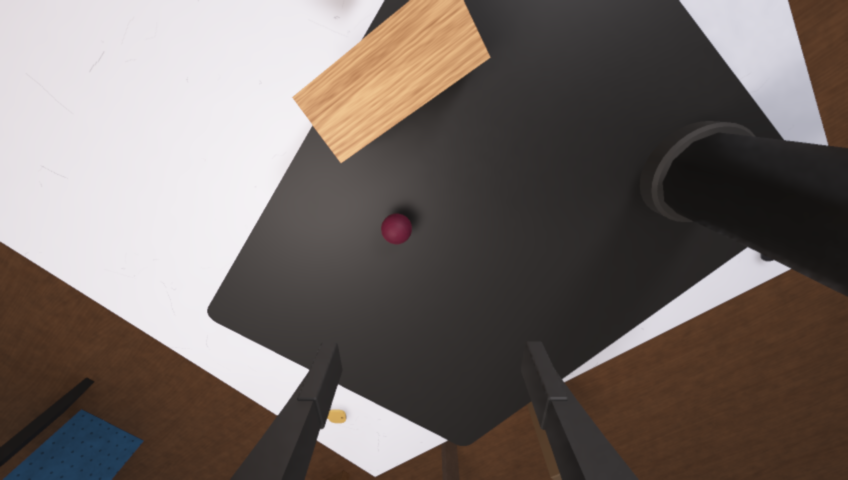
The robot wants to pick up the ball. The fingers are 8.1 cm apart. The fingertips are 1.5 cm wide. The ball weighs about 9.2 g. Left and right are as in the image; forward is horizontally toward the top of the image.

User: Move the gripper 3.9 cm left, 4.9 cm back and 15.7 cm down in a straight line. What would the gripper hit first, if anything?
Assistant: Nothing
